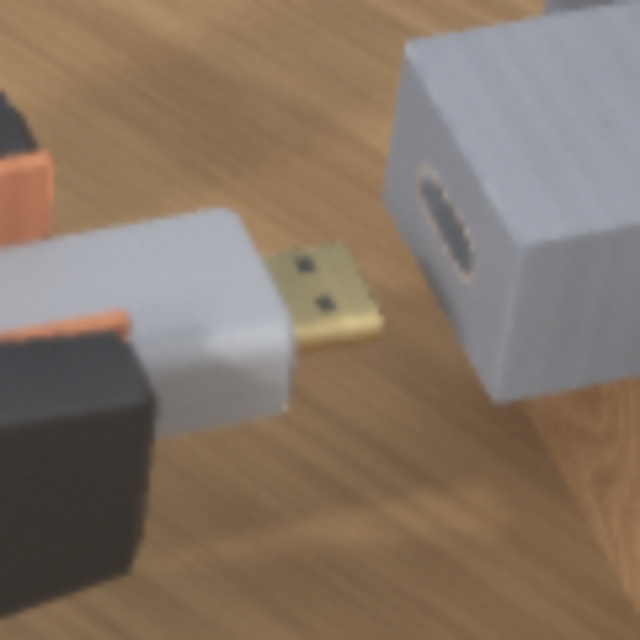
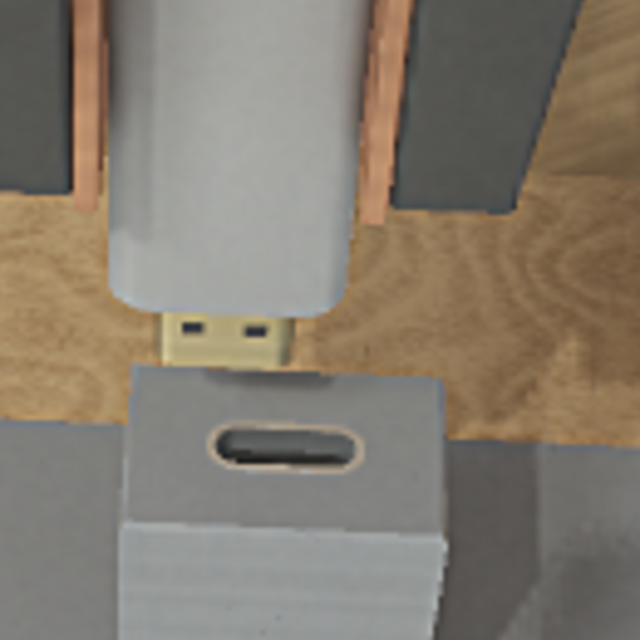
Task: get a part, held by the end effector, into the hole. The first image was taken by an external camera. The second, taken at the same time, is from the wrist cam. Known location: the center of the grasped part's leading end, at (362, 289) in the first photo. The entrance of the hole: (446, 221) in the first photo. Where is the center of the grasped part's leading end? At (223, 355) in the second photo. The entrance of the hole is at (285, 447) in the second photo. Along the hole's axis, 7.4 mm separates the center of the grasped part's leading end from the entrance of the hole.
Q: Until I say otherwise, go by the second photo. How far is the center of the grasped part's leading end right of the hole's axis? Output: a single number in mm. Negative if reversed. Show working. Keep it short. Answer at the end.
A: Tip at (223, 355), hole at (285, 447)
Gap along the axis ≈ 7.4 mm
Pushed straight in, it lands at (218, 440)
Its miss has a component of 67.1 px left
Scale that way ≈ 16.1 px/mm
Offset = 67.1 / 16.1 = 4.2 mm
=> -4.2

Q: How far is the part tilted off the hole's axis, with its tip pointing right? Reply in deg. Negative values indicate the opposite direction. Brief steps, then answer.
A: Tip at (223, 355)
20 mm back along its center line: (236, 83)
If it were straight, that would be at (236, 83)
The difference has a component of 0.0 px left
At about 18.92 px/mm, that's 0.0 / 18.92 = 0.0 mm
Its rear end leans asin(0.0 / 20) = 0° that way
=> 0

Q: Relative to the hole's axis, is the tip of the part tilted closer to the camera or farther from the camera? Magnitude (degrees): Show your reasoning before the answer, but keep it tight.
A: If it were straight, the part would be seen about 45° from end-on
It's seen about 45° from end-on
Its rear end leans 45 - 45 = 0°
=> 0°
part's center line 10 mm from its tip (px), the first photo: (214, 317)
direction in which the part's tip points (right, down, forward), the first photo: [0.97, -0.18, 0.18]
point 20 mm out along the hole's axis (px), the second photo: (306, 199)
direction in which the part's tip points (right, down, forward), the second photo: [-0.01, 0.57, 0.82]
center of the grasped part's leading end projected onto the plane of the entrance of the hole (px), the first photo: (469, 269)
